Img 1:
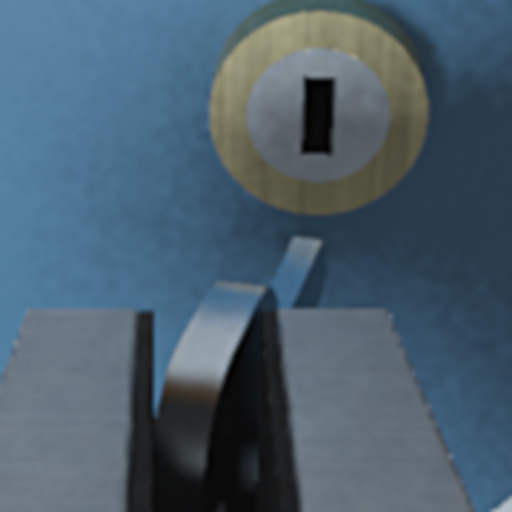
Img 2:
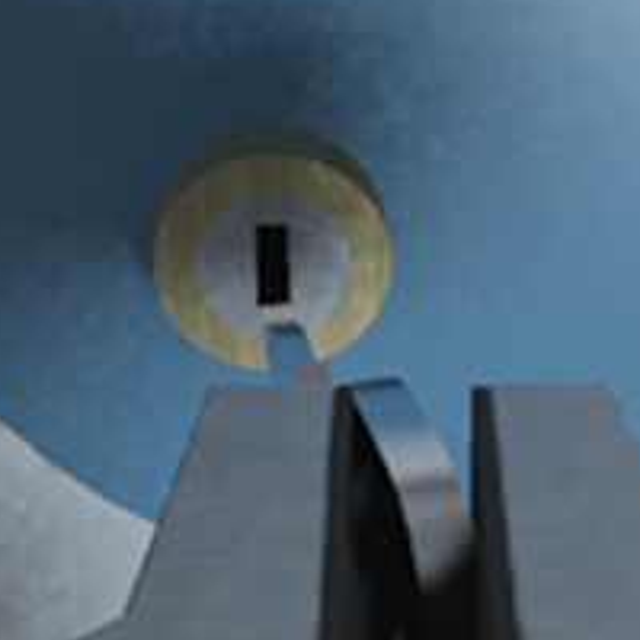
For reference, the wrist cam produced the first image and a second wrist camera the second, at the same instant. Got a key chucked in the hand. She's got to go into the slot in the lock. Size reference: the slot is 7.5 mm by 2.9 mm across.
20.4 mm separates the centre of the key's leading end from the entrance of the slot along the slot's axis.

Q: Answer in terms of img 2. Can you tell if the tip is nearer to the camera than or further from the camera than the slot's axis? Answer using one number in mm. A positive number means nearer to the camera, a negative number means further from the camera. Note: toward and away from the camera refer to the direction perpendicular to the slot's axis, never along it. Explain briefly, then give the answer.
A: Img 2: tip at (279, 334), slot at (272, 265)
Img 1: tip at (313, 262), slot at (318, 116)
Let g be the gap along the axis, d the offset away from img 2's camera, and s the offset to the right in img 2
s ≈ 0.4 mm
In img 2 it looks 4.9 mm out along the axis: 0.43 g + 0.9 d = 4.9
In img 1 it looks 11.4 mm out along the axis: 0.37 g - 0.93 d - 0.07 s = 11.4
Solving: g = 20.3 mm, d = -4.2 mm
Answer: 4.2

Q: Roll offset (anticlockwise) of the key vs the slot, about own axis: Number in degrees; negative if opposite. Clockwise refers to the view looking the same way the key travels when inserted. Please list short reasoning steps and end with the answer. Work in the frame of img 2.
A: Across its tip, its midline runs from (264, 336) to (294, 332)
Matched to the slot, that would run from (264, 336) to (294, 332)
So it's rolled about 0°
Answer: 0

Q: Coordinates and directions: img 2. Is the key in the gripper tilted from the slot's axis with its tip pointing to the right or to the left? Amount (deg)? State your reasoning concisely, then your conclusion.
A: Tip at (279, 334)
30 mm back along its center line: (395, 584)
If it were straight, that would be at (286, 588)
The difference has a component of 109.4 px to the right
At about 18.13 px/mm, that's 109.4 / 18.13 = 6.0 mm
Its rear end leans asin(6.0 / 30) = 12° that way, so its tip points to the left
Answer: Left, 12°

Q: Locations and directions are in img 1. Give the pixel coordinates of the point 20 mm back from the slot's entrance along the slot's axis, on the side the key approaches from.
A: (321, 210)

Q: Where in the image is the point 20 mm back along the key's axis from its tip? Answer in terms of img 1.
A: (257, 387)

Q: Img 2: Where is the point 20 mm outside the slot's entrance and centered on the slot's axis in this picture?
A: (275, 385)

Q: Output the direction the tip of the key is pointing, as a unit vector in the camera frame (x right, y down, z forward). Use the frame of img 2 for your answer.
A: [-0.27, -0.42, 0.87]

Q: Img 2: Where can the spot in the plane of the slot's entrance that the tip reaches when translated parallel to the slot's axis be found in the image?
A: (276, 217)

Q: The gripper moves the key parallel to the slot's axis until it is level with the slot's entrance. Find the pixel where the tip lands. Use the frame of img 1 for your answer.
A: (311, 159)
